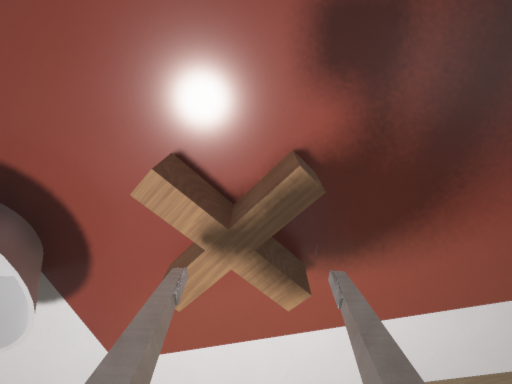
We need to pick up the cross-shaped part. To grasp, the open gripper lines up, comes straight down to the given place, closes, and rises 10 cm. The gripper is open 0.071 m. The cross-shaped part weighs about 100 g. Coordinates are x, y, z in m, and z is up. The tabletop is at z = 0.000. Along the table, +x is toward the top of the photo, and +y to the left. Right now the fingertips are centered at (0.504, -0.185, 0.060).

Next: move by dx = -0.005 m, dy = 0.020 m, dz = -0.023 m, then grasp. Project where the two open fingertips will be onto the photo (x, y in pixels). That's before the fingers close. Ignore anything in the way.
(166, 249) and (284, 252)

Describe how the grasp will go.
The fingers miss it, and close on air.

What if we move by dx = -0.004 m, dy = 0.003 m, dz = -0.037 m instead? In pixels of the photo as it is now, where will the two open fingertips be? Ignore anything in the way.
(199, 236) and (308, 238)

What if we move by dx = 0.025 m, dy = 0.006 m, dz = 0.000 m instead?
(167, 229) and (322, 232)
